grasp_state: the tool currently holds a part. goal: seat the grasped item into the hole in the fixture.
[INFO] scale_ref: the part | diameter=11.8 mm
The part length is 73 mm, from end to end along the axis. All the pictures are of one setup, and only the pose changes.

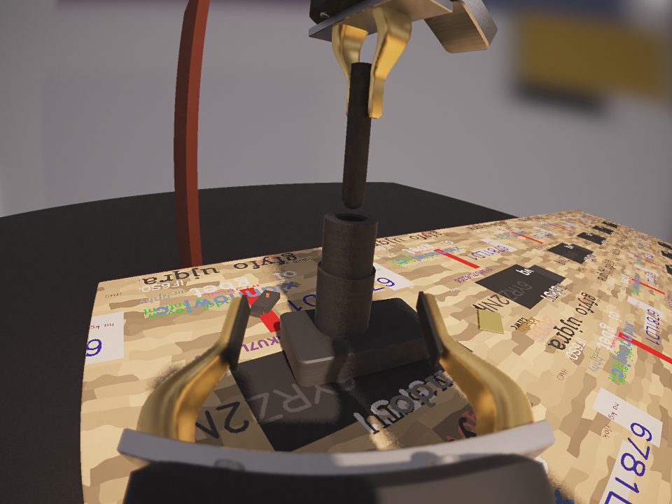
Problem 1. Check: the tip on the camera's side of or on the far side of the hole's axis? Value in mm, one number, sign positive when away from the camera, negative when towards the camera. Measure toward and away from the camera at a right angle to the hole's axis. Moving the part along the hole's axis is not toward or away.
-0.2
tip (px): (352, 208)
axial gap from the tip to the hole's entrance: 4.4 mm

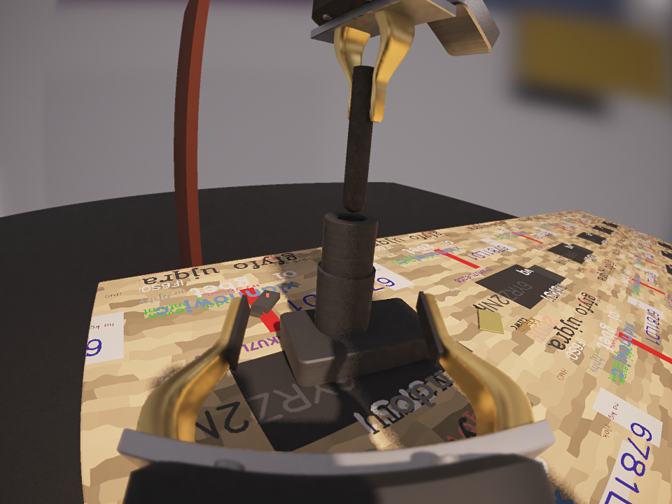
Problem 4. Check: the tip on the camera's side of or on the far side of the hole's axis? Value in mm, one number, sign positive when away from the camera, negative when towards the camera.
-0.3
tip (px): (352, 212)
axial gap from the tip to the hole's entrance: 2.7 mm

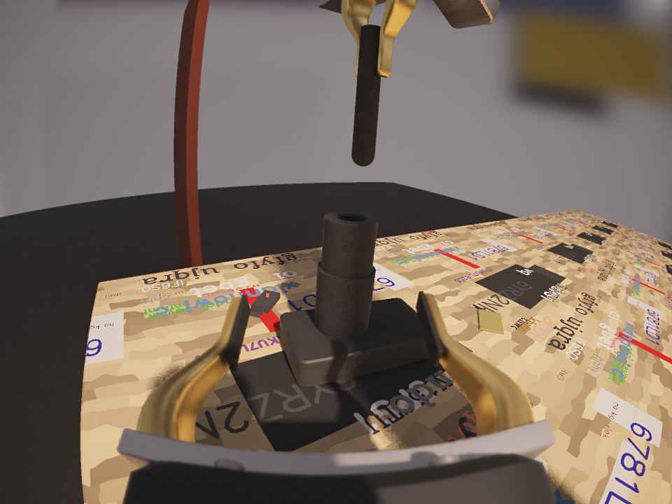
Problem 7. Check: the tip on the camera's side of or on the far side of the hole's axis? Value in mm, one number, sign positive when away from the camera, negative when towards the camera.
2.6
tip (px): (362, 166)
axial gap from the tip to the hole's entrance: 26.4 mm

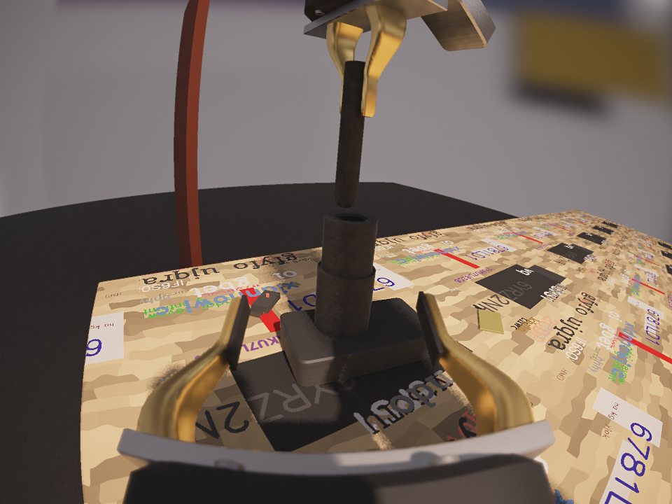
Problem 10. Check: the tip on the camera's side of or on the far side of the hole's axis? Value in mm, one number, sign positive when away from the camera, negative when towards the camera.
-0.2
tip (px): (344, 207)
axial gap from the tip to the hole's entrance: 4.8 mm

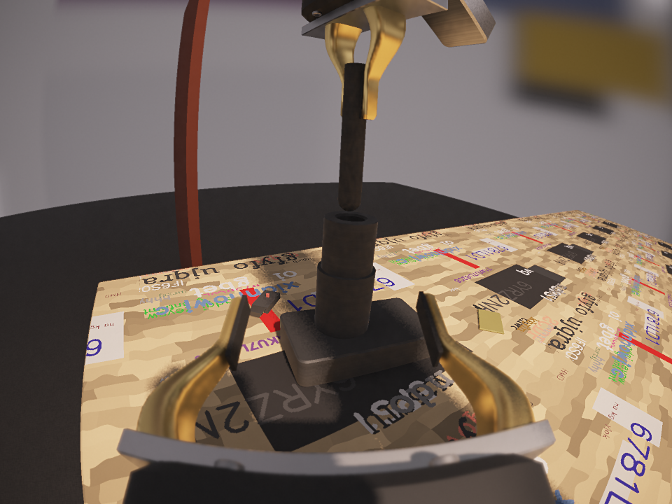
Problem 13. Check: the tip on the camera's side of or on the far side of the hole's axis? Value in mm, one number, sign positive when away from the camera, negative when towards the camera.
-0.5
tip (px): (348, 210)
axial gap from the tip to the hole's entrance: 3.4 mm
